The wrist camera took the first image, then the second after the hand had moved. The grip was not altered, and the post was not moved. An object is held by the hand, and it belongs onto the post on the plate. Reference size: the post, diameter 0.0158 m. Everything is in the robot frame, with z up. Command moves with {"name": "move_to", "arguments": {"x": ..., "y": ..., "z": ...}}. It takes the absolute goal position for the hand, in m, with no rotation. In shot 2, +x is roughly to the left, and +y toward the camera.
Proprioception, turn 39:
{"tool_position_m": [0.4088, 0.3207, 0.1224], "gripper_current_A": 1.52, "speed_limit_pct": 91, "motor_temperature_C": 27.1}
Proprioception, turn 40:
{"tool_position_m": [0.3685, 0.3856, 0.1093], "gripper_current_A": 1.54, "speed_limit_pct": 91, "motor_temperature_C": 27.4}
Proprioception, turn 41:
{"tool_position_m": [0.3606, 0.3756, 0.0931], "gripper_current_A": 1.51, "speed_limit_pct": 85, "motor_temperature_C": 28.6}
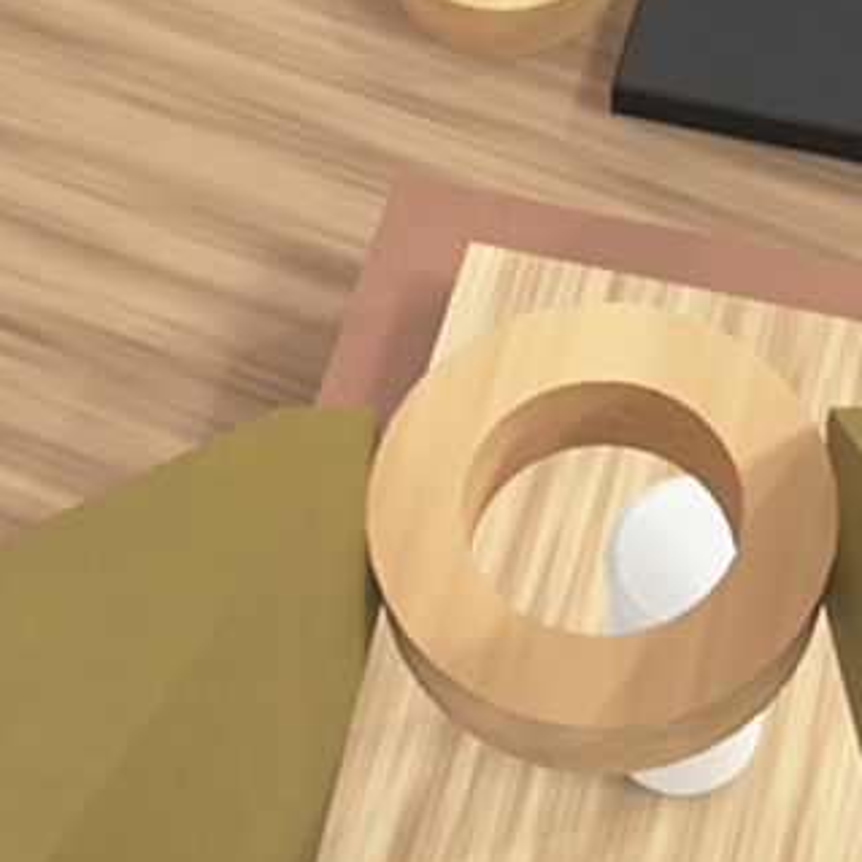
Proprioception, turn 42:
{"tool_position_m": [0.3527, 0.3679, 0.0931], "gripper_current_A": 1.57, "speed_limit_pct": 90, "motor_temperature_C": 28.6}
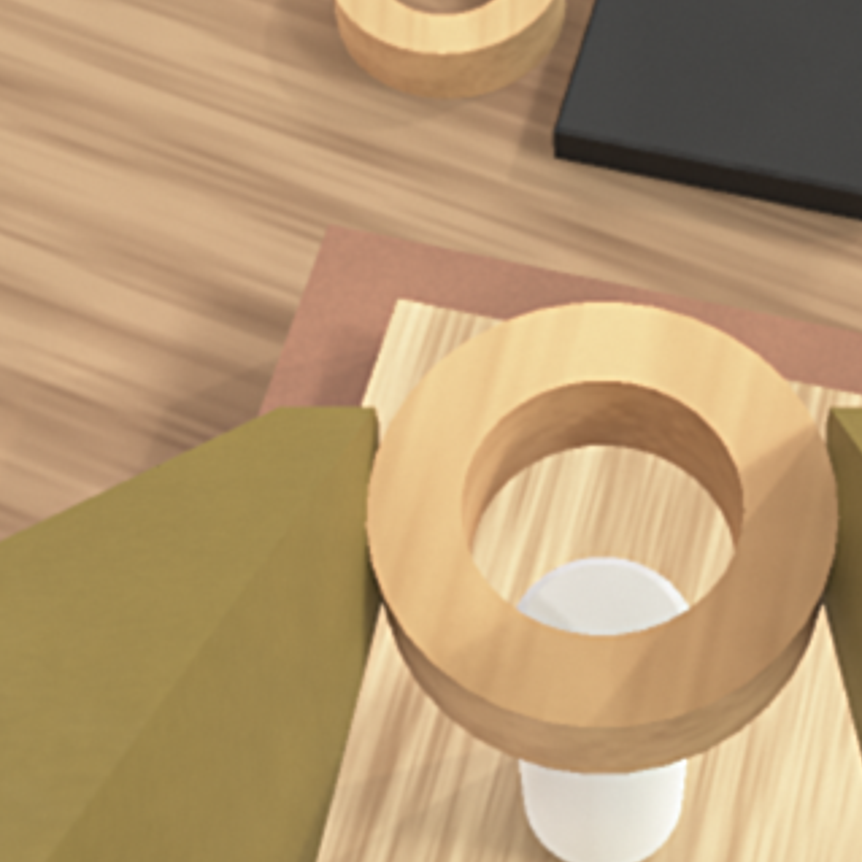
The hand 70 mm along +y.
{"name": "move_to", "arguments": {"x": 0.3527, "y": 0.4379, "z": 0.0931}}

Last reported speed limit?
90%

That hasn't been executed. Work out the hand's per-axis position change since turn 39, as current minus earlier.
[-0.0561, 0.0472, -0.0293]

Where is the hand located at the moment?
[0.3527, 0.3679, 0.0931]
